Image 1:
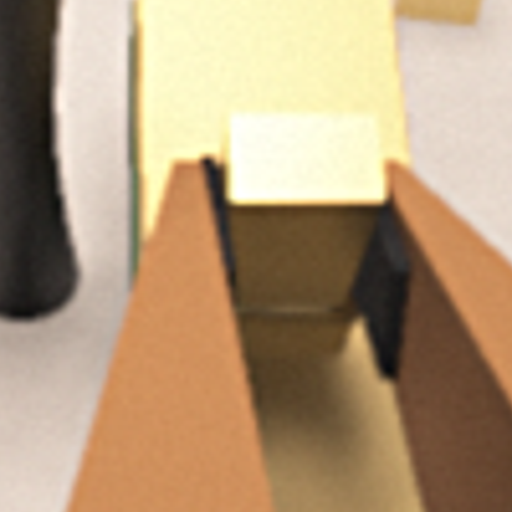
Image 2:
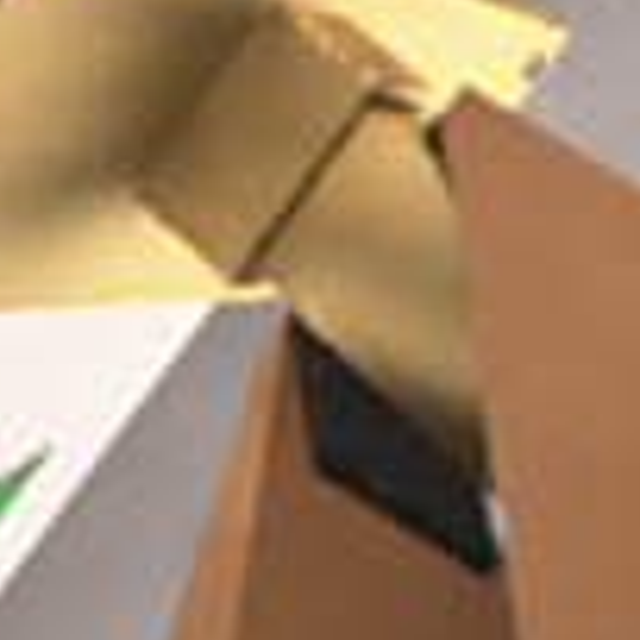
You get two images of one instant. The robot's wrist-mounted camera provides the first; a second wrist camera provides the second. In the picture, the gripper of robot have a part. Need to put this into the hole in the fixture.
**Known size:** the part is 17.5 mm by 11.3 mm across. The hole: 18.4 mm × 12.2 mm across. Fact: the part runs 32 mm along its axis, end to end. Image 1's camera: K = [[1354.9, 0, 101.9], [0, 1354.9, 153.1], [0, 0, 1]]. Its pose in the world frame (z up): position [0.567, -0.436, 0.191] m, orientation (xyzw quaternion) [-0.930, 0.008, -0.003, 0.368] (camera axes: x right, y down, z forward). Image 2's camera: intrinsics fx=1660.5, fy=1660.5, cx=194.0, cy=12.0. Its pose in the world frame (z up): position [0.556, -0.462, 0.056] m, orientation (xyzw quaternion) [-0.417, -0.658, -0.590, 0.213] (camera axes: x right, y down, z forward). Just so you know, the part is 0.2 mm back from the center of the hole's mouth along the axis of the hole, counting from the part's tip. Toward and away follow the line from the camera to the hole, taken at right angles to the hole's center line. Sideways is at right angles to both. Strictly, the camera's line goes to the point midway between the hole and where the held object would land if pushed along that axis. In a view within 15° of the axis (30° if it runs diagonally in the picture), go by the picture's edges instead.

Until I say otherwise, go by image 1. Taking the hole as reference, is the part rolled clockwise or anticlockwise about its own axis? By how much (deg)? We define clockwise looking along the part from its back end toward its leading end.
0°
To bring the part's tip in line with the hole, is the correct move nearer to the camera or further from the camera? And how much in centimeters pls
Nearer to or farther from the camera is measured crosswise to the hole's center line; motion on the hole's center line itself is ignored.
Nearer, 0.03 cm
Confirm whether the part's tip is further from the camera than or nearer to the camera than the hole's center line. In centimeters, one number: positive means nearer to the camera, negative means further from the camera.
-0.03
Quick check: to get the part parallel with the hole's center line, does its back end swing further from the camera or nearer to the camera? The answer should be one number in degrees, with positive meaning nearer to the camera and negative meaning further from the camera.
0
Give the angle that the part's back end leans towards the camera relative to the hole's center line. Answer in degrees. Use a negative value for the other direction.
0
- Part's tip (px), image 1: (274, 268)
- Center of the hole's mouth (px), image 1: (273, 269)
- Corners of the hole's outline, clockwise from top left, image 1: (205, 230), (335, 230), (343, 311), (208, 311)
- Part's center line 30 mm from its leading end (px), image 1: (303, 166)
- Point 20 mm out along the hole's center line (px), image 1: (290, 205)
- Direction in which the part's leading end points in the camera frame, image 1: [0.00, 0.48, 0.88]
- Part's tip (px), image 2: (338, 191)
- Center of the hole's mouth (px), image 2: (337, 187)
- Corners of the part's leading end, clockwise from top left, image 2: (372, 107), (420, 116), (307, 267), (252, 269)
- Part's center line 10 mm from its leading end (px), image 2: (422, 266)
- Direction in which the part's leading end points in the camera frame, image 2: [-0.68, -0.59, 0.45]
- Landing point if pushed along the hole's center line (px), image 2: (337, 190)
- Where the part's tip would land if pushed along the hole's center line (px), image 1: (274, 268)
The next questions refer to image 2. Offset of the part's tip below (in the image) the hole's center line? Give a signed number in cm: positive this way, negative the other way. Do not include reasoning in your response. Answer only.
0.02
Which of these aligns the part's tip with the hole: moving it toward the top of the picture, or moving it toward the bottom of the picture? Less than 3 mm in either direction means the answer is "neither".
neither
